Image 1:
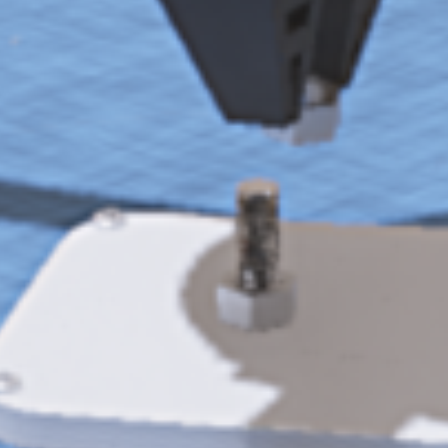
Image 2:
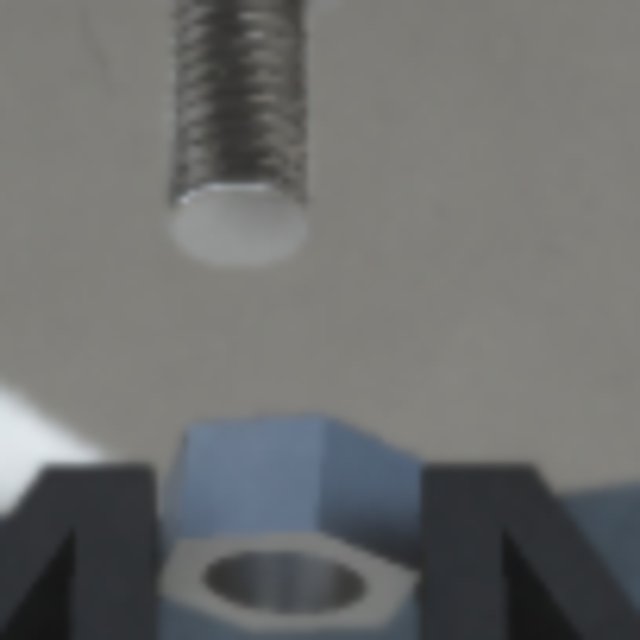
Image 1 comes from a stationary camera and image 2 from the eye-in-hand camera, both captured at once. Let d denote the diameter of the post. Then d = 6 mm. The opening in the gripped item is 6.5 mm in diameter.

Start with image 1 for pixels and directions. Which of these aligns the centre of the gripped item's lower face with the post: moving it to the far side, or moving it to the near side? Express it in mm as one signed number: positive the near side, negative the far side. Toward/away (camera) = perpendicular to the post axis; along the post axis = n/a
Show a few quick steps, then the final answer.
Image 1: leading end at [300, 129], post at [257, 185]
Image 2: leading end at [293, 464], post at [239, 230]
Let g be the gap along the axis, d the offset away from image 1's camera, and s the offset to the right in image 1
s ≈ 5.5 mm
In image 1 it looks 7.0 mm out along the axis: 0.94 g + 0.35 d = 7.0
In image 2 it looks 2.2 mm across the axis (right is positive): 0.88 d + 0.47 s = 2.2
Solving: g = 7.6 mm, d = -0.4 mm
Answer: -0.4

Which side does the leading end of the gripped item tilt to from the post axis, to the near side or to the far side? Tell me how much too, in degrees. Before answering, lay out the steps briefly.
If it were straight, the gripped item would be seen about 71° from end-on
It's seen about 65° from end-on
Its rear end leans 71 - 65 = 6° to the near side, so its leading end points to the far side
Answer: Far side, 6 degrees
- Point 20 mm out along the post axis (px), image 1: [256, 35]
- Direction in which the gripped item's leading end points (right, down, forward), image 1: [0.02, 0.84, 0.55]
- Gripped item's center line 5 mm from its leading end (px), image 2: [284, 580]
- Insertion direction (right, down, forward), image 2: [0.00, -0.89, 0.46]
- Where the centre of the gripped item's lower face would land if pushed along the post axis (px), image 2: [293, 298]
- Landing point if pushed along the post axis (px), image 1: [299, 186]

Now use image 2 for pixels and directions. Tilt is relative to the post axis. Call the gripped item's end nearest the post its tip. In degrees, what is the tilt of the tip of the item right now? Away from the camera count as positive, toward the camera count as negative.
-5°

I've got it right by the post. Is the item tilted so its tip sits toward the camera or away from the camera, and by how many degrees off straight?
Tip toward the camera, 5°

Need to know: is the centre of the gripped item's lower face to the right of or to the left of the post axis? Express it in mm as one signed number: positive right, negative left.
+2.2

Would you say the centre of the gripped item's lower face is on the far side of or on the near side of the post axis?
Far side
